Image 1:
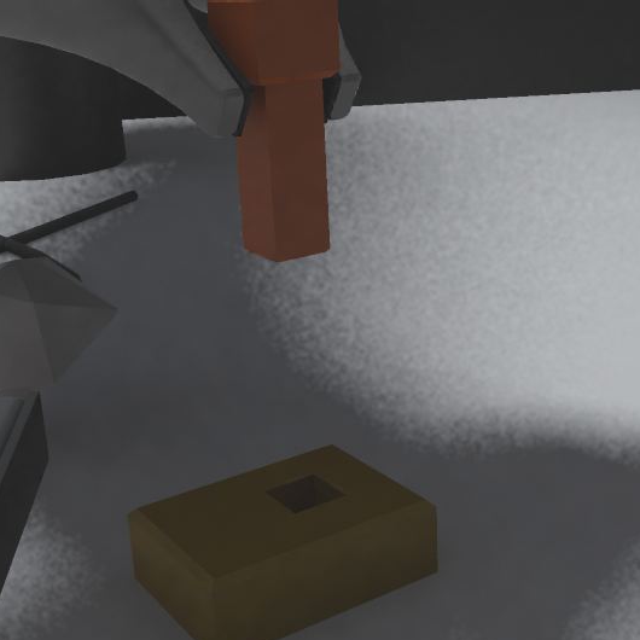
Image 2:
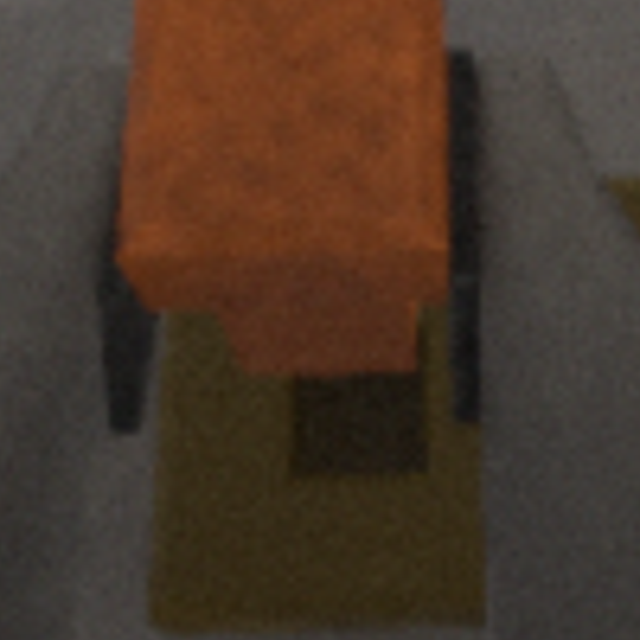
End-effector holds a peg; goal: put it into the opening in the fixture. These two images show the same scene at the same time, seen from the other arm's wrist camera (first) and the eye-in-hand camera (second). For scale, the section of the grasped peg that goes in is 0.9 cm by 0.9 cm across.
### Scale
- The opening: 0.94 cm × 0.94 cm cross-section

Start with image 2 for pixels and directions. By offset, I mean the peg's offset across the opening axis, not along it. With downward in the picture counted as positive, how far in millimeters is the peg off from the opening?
+0.6 mm
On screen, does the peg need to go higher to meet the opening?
Yes
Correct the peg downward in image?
No
